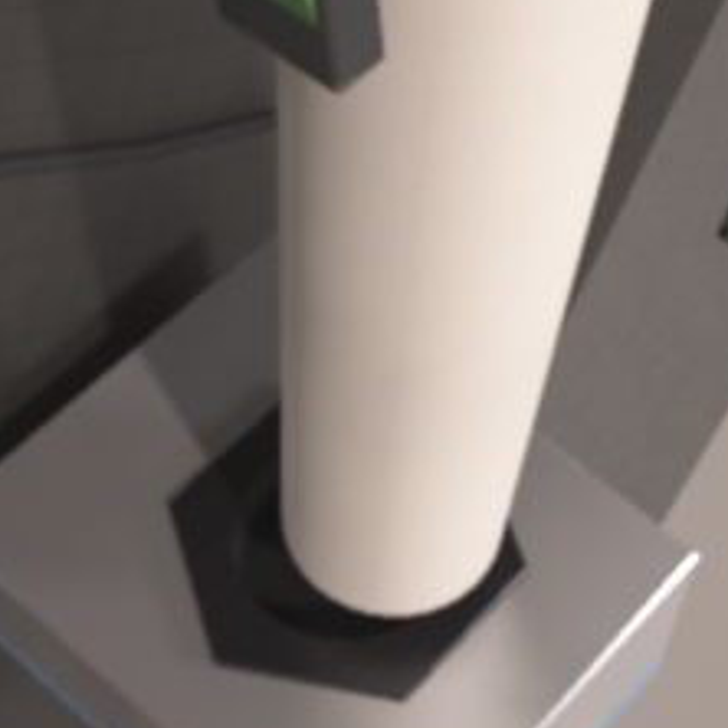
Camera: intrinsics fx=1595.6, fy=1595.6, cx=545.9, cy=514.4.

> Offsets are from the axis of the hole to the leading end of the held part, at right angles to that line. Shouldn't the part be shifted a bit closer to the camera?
No
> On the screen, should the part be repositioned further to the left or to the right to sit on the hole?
It should be repositioned further to the left.
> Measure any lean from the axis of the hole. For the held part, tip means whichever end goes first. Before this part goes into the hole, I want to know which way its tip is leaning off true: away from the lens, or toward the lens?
Away from the lens
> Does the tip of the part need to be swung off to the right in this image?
Yes.
